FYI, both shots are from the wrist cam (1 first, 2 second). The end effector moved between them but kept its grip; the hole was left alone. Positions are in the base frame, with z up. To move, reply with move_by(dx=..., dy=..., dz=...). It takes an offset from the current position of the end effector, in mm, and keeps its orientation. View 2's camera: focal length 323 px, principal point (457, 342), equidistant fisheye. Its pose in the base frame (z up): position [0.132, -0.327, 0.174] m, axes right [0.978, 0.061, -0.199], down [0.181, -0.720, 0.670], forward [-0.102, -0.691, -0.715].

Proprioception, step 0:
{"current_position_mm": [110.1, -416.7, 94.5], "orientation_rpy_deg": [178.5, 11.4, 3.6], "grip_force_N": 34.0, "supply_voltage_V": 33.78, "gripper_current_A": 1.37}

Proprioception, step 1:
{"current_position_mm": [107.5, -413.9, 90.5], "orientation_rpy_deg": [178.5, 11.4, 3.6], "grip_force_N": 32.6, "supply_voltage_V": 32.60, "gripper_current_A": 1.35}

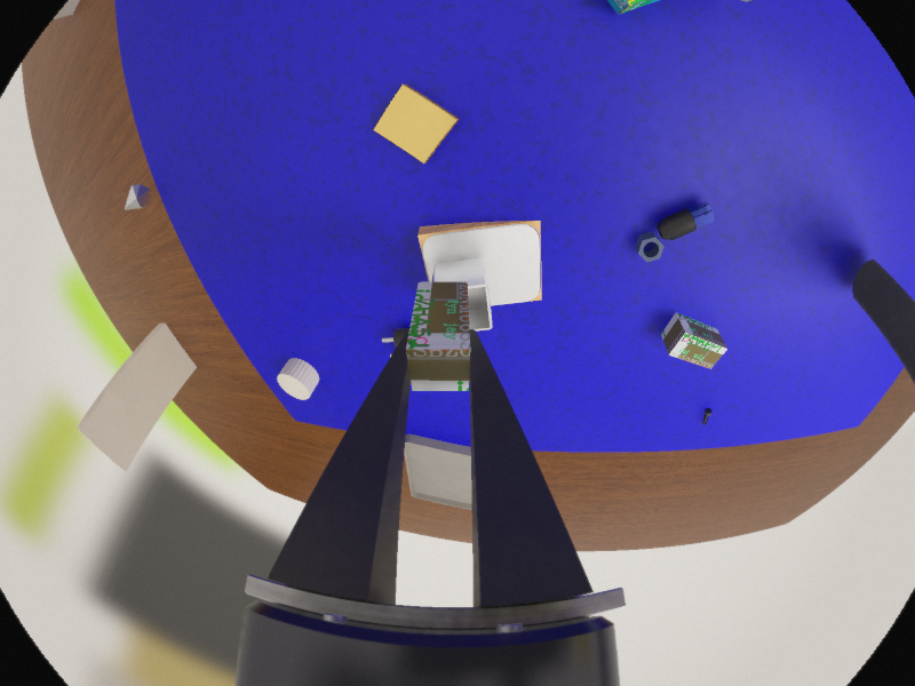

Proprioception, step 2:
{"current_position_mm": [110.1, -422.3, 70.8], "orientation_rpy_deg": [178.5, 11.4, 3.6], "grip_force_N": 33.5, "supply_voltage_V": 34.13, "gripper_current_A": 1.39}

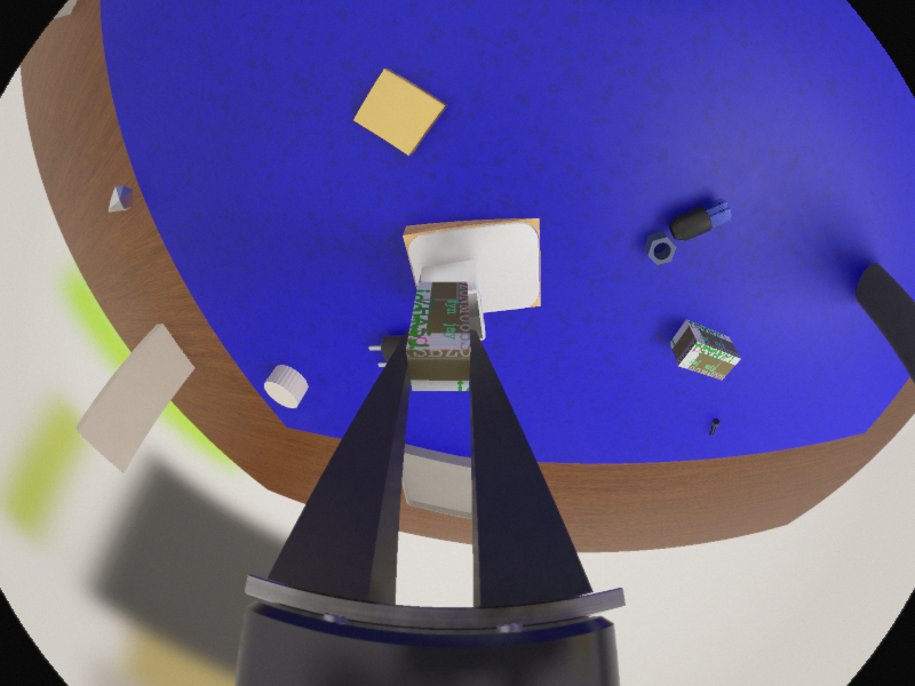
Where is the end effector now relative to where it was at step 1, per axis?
[2.6, -8.4, -19.7]
